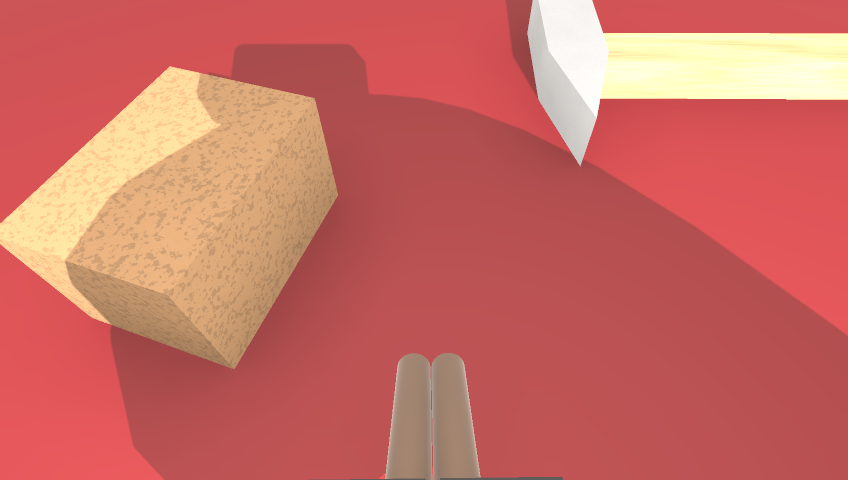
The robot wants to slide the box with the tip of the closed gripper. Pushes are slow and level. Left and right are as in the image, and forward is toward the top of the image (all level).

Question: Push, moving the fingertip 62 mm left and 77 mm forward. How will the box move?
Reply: It slides, and turns counterclockwise by about 20° (seen from above).

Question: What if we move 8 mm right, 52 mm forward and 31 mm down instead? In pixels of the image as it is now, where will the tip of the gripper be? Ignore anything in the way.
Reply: [452, 267]

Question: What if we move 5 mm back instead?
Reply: [431, 397]

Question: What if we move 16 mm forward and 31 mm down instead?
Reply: [431, 361]

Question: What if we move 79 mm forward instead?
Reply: [429, 154]
